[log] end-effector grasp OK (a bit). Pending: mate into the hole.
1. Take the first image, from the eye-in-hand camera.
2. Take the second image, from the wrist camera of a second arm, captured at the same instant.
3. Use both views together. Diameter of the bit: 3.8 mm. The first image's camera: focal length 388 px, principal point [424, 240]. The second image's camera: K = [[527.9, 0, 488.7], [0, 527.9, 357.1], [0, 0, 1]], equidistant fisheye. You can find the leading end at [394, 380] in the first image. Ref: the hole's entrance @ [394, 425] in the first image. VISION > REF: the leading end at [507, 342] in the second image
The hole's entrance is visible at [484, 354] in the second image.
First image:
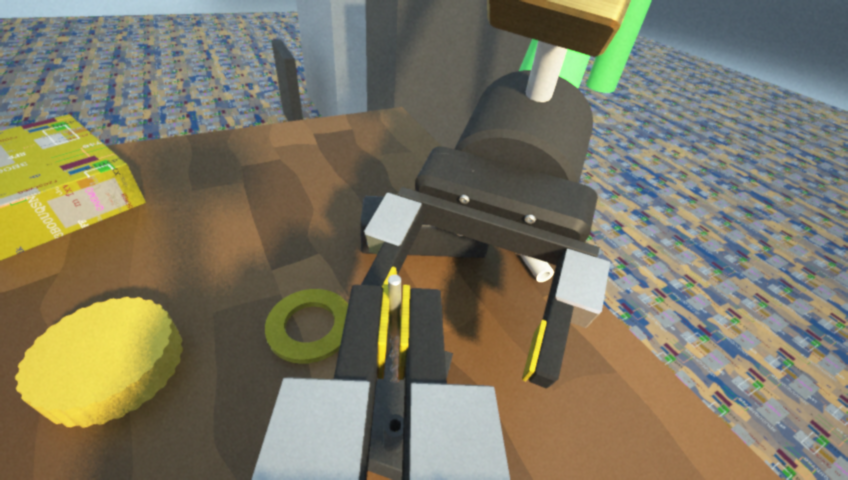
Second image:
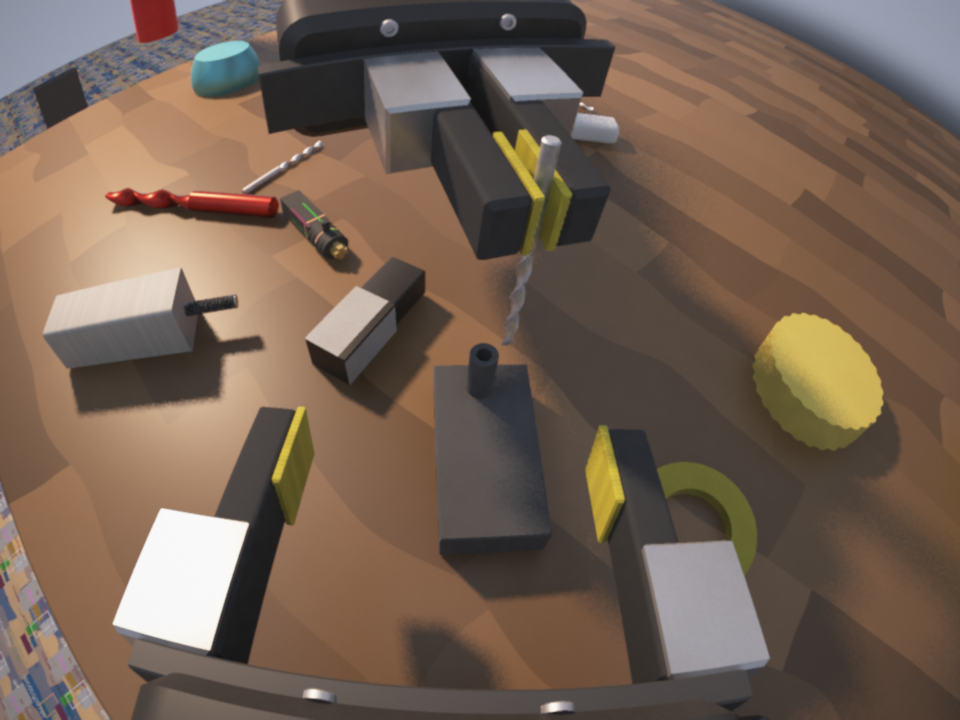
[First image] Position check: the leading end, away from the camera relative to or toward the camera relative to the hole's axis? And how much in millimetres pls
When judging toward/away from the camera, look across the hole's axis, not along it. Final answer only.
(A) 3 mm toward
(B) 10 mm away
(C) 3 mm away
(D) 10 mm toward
B

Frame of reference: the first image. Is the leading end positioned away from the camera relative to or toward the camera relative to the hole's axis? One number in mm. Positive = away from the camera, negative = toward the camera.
10

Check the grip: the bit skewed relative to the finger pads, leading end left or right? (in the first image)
right

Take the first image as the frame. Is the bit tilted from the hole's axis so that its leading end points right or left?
right

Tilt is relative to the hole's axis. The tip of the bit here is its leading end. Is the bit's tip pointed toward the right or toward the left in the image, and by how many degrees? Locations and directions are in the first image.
Toward the right, 2°

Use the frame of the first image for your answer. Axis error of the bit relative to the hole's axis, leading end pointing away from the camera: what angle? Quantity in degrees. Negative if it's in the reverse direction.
1
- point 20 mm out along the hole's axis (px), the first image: [396, 402]
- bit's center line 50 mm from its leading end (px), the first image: [394, 300]
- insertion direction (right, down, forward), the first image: [-0.09, 0.74, 0.67]
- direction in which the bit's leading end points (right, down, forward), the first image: [-0.05, 0.73, 0.68]
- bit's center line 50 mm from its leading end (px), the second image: [542, 182]
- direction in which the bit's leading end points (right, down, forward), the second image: [-0.12, 0.62, 0.77]
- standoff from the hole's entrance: 17 mm
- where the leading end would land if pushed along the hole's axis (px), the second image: [500, 379]
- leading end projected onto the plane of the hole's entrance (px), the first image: [393, 400]

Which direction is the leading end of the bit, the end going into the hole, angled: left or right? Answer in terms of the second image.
left

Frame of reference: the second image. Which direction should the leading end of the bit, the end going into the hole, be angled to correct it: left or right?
right

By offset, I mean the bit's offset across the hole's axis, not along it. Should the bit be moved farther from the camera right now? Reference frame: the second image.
Yes

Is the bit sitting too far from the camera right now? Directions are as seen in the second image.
No

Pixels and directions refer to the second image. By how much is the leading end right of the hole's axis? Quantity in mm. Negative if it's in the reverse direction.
6
